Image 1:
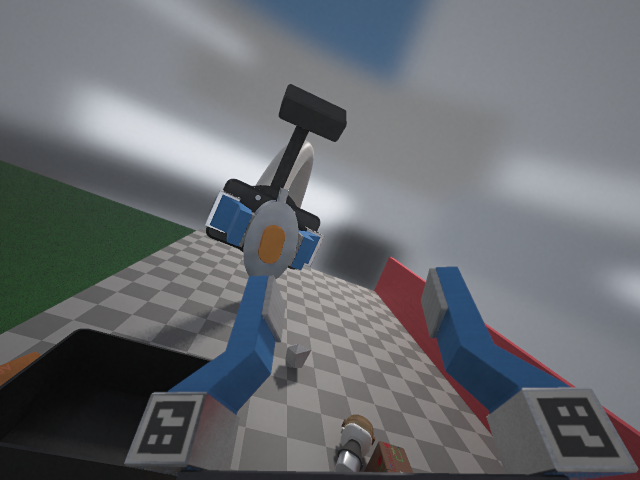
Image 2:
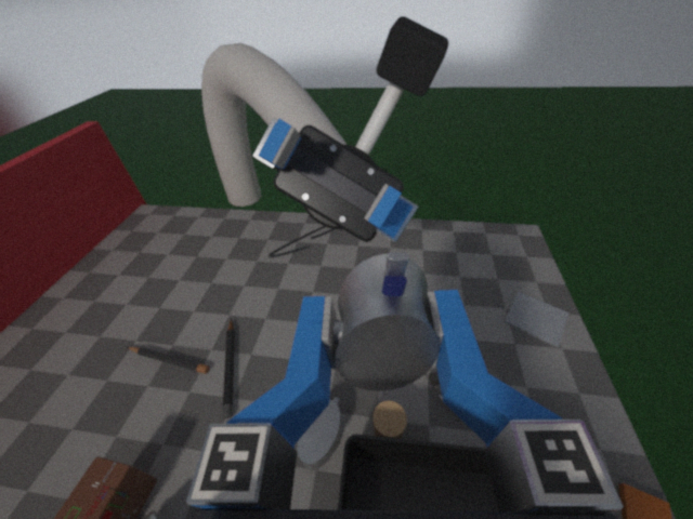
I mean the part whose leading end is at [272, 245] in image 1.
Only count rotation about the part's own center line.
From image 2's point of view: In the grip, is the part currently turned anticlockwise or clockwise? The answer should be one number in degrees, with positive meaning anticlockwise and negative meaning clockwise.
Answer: -8.3
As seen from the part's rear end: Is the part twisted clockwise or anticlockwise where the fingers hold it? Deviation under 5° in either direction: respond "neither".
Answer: Clockwise
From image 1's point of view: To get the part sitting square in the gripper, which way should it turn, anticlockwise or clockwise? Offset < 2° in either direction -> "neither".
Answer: Clockwise
